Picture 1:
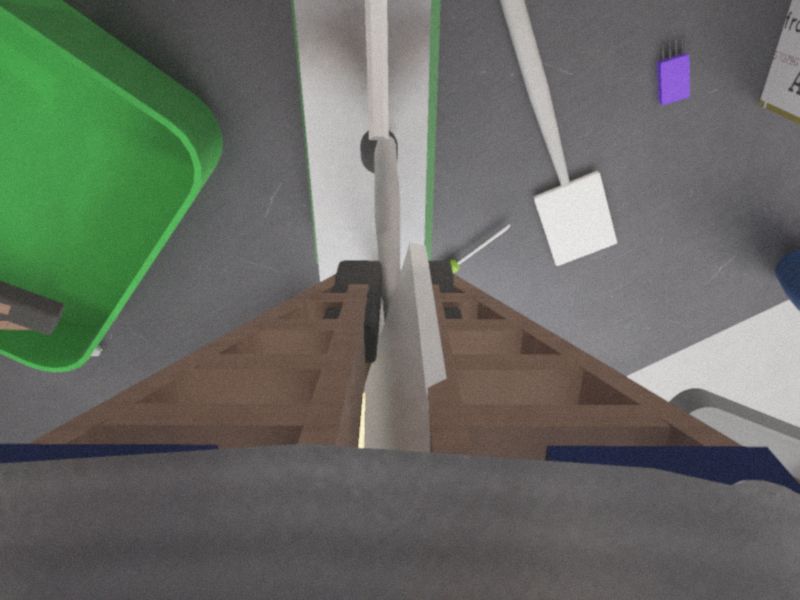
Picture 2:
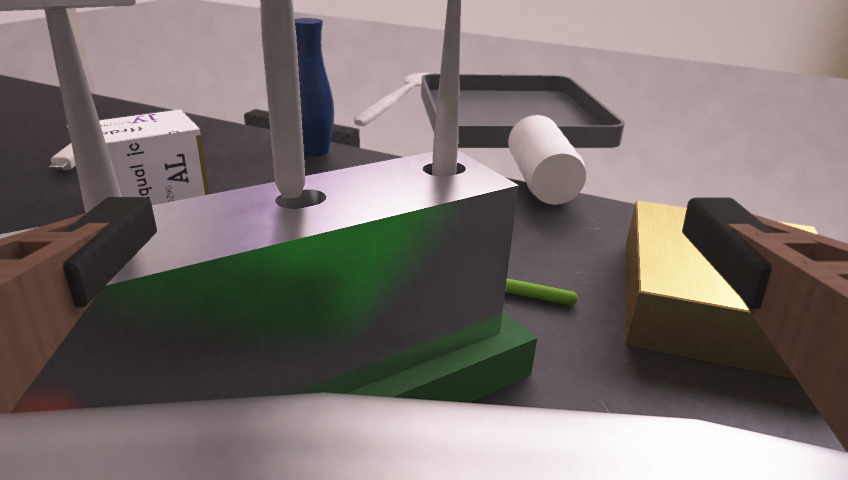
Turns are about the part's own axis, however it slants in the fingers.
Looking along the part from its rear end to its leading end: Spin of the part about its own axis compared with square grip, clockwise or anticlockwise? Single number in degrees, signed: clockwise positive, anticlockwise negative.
+15
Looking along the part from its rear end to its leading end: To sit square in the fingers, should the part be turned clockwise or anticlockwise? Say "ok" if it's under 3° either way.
anticlockwise
